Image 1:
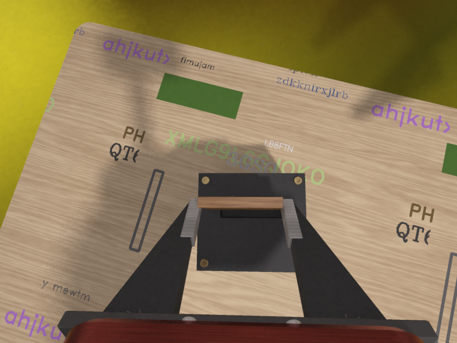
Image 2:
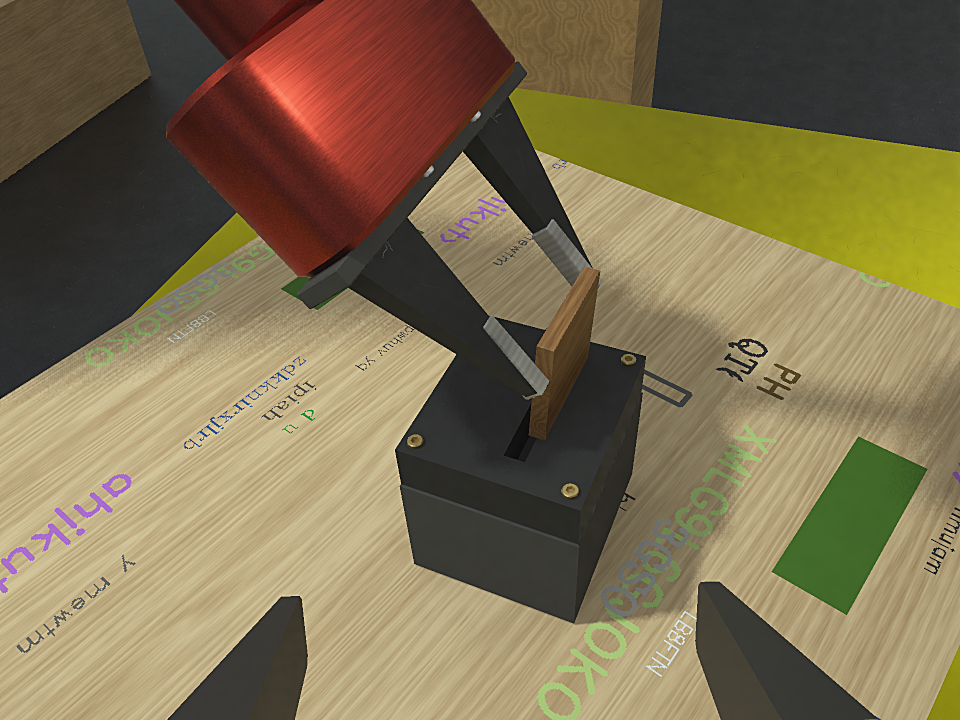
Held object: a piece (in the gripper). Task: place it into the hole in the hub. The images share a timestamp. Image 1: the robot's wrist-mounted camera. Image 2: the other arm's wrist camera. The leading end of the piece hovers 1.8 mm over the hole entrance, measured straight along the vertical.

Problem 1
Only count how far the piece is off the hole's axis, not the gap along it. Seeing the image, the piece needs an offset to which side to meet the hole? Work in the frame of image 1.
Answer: The right

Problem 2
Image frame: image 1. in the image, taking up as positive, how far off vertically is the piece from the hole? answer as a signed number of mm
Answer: +4.9 mm

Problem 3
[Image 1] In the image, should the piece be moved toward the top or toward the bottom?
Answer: Bottom

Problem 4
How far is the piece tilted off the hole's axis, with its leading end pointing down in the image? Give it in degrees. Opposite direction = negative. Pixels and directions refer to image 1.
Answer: 3

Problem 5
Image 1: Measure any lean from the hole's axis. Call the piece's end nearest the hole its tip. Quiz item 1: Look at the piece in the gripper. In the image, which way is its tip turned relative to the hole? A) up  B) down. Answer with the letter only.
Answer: B

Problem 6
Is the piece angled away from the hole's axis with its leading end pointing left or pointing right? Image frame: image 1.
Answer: Right

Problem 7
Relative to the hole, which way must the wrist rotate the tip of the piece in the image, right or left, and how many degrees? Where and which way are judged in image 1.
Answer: Left, 4 degrees
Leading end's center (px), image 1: [243, 205]
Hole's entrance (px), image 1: [254, 212]
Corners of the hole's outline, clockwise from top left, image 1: [220, 206], [289, 207], [289, 218], [220, 217]
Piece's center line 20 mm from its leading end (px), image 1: [241, 204]
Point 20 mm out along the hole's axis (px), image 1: [256, 213]
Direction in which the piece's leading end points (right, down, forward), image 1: [0.11, 0.17, 0.98]
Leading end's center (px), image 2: [559, 395]
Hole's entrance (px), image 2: [539, 409]
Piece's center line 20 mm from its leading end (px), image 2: [564, 355]
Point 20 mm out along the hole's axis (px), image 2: [539, 371]
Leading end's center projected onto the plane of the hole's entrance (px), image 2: [559, 398]
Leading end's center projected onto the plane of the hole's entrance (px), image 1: [243, 205]

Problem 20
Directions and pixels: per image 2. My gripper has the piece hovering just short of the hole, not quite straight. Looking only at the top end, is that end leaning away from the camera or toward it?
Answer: Away from the camera.

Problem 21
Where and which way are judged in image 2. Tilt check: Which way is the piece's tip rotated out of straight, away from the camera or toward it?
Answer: The tip is rotated 3° toward the camera.

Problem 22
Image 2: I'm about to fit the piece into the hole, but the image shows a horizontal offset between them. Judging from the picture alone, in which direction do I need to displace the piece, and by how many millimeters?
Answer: Left, 7.3 mm.
